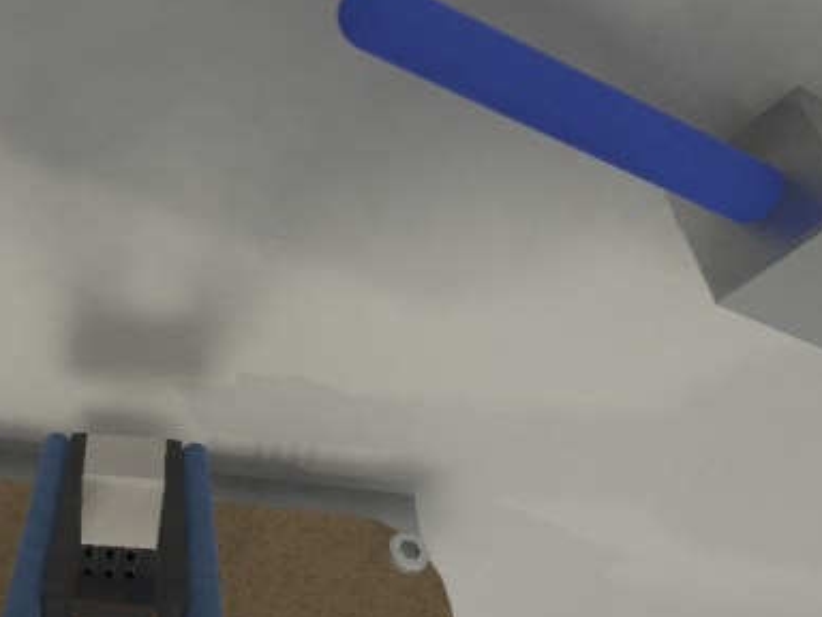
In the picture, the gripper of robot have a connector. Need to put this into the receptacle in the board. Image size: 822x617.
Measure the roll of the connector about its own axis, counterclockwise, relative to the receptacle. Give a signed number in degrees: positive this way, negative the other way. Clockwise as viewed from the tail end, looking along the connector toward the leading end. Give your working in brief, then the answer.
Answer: Across its leading end, its midline runs from (94, 552) to (141, 555)
Matched to the receptacle, that would run from (94, 552) to (141, 554)
So it's rolled about 2° clockwise
Answer: -2
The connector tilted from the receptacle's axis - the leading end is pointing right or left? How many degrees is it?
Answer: right, 8 degrees
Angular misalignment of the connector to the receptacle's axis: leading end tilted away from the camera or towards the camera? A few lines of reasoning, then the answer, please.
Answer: If it were straight, the connector would be seen about 26° from end-on
It's seen about 33° from end-on
Its tail end leans 33 - 26 = 7° away from the camera, so its leading end points towards the camera
Answer: towards
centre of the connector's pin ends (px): (117, 553)
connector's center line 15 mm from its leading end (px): (123, 477)
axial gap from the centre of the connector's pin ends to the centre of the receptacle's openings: 2.5 mm
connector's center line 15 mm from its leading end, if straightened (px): (137, 494)
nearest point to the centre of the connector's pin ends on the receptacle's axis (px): (112, 554)
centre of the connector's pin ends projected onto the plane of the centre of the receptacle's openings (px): (115, 562)
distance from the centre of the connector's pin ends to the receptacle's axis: 0.6 mm
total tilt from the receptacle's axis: 10 degrees
